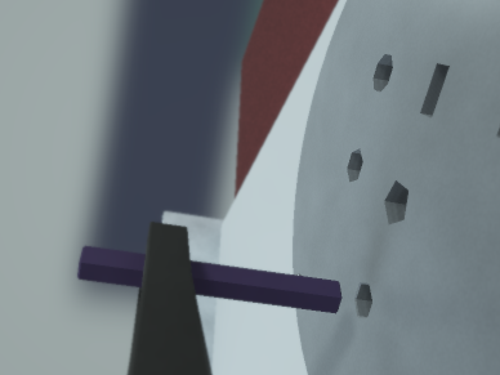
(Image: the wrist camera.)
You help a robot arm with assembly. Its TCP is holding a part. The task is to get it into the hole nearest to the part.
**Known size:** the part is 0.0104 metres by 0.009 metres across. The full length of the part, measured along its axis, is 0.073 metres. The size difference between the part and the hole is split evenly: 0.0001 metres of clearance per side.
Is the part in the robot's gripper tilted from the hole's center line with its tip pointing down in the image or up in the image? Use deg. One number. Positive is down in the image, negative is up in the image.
0

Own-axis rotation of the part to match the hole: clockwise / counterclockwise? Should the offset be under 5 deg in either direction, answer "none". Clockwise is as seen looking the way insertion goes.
none
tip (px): (335,296)
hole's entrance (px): (363,300)
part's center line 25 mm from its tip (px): (251,285)
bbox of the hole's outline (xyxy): [355, 283, 371, 317]
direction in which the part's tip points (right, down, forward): [0.98, 0.16, 0.10]
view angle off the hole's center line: 64 deg
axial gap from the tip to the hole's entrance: 8 mm
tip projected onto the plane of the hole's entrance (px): (363,300)
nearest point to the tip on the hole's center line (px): (335,296)
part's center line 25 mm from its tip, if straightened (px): (251,285)
